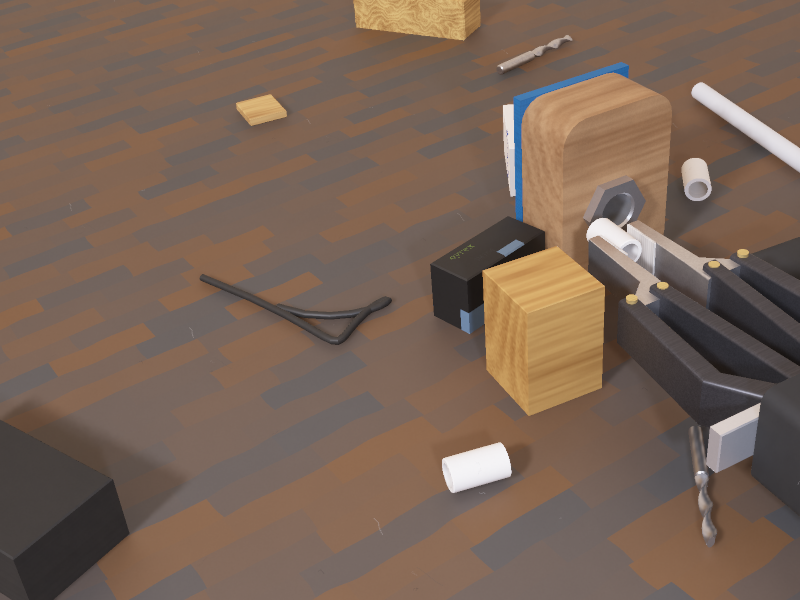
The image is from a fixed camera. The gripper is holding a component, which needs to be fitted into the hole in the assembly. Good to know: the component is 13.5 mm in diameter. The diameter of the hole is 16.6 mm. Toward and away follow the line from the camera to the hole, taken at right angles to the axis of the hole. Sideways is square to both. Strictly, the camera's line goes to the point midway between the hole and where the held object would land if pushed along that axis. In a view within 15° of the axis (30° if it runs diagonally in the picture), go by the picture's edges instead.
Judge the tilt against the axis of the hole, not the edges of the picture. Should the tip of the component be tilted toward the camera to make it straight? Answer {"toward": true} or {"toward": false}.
{"toward": true}
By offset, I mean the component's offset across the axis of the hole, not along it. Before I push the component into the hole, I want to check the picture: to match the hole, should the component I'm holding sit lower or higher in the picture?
higher
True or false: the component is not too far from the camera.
True
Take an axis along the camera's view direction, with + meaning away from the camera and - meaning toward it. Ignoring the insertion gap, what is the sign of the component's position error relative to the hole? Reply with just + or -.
-
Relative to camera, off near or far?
Near
